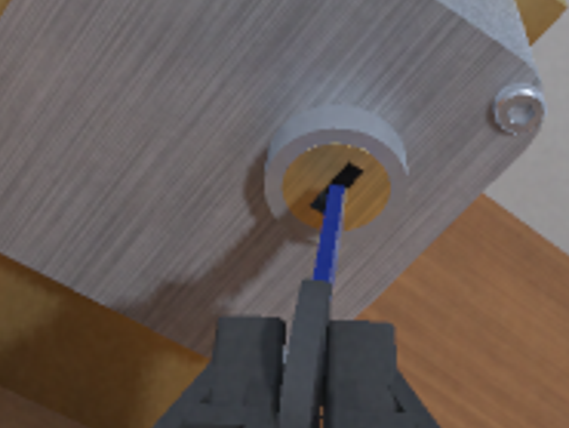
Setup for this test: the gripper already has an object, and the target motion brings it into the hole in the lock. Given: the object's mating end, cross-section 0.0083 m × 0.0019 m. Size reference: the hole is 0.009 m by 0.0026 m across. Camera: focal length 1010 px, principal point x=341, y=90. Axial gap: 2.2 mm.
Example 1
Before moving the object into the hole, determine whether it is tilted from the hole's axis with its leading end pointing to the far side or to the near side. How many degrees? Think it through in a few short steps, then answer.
If it were straight, the object would be seen about 37° from end-on
It's seen about 37° from end-on
Its rear end leans 37 - 37 = 0°
So: 0°
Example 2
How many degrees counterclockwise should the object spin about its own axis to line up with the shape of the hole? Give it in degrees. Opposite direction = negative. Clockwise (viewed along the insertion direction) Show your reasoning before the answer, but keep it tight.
Across its leading end, its midline runs from x=331, y=197 to x=345, y=198
Matched to the hole, that would run from x=332, y=194 to x=344, y=202
So it's rolled about 33° counterclockwise
So: -33
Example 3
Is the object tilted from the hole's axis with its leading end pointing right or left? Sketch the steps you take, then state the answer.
Leading end at x=338, y=198
30 mm back along its center line: x=308, y=368
If it were straight, that would be at x=336, y=372
The difference has a component of 27.4 px left
At about 9.56 px/mm, that's 27.4 / 9.56 = 2.9 mm
Its rear end leans asin(2.9 / 30) = 6° that way, so its leading end points right
So: Right
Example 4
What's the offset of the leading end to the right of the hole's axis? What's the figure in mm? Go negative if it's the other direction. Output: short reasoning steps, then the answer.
Leading end at x=338, y=198, hole at x=336, y=188
Gap along the axis ≈ 2.2 mm
Pushed straight in, it lands at x=338, y=188
Its miss has a component of 2.1 px right
Scale that way ≈ 7.58 px/mm
Offset = 2.1 / 7.58 = 0.3 mm
So: 0.3
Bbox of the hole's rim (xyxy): [308, 161, 364, 215]
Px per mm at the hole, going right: 7.6
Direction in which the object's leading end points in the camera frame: [0.10, -0.50, 0.86]
